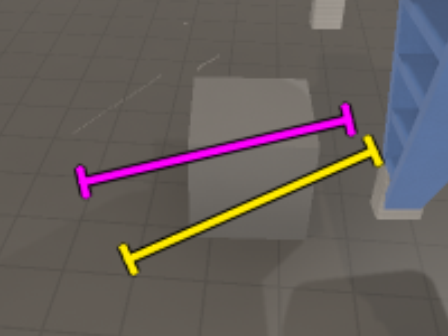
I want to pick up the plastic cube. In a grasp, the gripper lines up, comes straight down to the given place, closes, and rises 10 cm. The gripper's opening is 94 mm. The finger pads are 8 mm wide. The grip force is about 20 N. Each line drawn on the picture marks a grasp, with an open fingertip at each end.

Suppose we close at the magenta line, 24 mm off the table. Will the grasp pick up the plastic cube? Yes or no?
Yes
